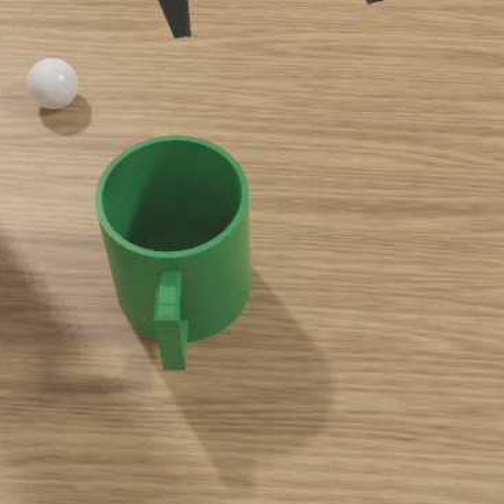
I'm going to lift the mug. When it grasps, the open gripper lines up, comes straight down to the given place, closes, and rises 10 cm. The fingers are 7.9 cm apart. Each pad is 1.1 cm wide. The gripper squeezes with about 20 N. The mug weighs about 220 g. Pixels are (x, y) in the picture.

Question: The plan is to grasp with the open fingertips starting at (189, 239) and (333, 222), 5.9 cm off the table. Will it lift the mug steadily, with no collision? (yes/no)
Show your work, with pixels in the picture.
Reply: Way in: clear.
The fingers overlap it by 2.9 cm from their tips.
Width at the pads: 0.5 cm
Once gripped, the pads press on it head-on.
Weight: about 220 g
Center of mass: (178, 256), 3.8 cm horizontally from the middle of where it's gripped
The pads can hold that.
Answer: yes
